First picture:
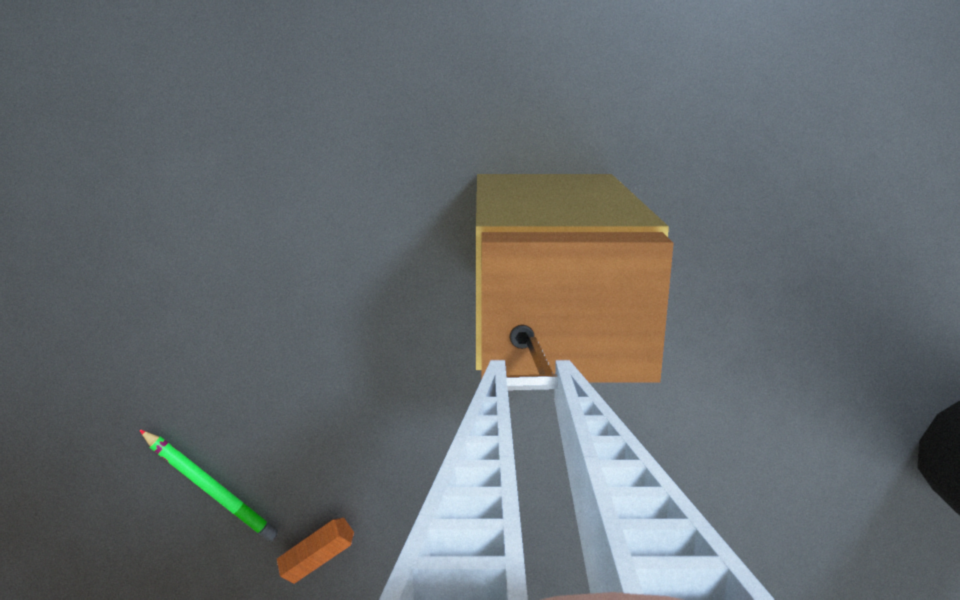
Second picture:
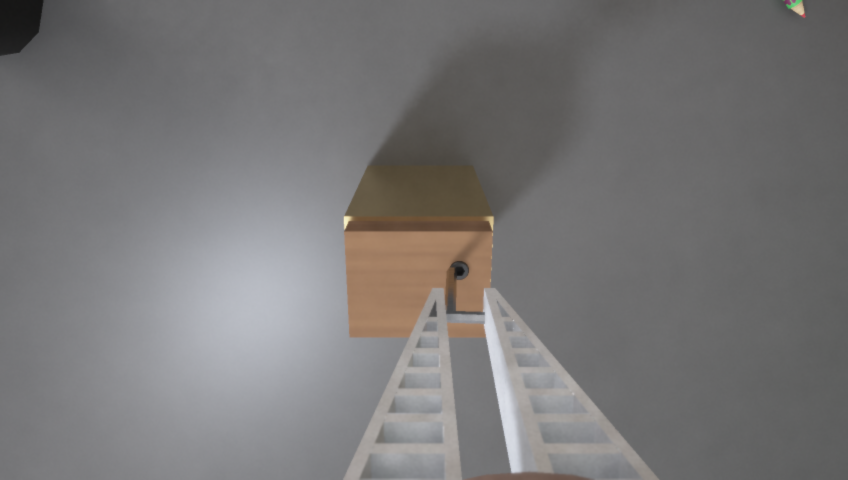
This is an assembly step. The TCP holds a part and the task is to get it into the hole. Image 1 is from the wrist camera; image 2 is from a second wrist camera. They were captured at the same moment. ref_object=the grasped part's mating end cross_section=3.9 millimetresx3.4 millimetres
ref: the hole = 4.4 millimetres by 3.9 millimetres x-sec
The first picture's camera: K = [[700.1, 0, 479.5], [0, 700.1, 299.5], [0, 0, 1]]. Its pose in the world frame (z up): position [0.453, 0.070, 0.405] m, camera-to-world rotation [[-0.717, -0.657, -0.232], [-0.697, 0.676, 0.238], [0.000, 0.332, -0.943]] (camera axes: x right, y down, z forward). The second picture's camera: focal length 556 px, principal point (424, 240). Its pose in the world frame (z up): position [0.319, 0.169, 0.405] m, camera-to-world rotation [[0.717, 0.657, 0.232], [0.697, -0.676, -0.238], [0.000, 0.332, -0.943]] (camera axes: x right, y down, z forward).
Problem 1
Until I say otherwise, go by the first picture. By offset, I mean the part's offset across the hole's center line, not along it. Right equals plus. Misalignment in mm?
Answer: 3 mm
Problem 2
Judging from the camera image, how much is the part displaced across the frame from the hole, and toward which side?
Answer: 3 mm toward the right
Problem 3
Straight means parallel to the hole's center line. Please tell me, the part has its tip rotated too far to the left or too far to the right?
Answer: Too far to the left.
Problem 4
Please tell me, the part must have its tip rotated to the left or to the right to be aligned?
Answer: To the right.
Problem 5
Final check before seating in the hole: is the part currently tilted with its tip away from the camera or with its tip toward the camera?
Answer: It is tilted with its tip 4° away from the camera.
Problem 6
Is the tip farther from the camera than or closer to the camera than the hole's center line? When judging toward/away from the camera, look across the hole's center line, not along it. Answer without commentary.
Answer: Farther
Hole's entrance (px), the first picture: (522, 337)
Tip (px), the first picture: (532, 342)
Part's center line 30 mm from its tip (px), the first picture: (548, 377)
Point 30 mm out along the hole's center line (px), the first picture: (528, 381)
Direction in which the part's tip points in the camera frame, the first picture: [-0.07, -0.25, 0.96]
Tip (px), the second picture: (451, 270)
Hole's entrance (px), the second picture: (459, 271)
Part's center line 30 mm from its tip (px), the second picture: (449, 312)
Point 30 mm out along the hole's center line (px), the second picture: (464, 306)
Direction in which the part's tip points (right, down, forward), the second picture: [0.07, -0.41, 0.91]
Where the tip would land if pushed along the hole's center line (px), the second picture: (451, 269)
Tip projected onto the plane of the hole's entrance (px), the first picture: (531, 340)
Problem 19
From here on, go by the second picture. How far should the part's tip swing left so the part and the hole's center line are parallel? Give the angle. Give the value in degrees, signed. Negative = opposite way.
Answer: 4
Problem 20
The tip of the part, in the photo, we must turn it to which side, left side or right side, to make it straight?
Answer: left
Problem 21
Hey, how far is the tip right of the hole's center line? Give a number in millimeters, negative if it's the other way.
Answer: -3
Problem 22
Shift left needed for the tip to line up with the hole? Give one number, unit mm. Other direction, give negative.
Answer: -3
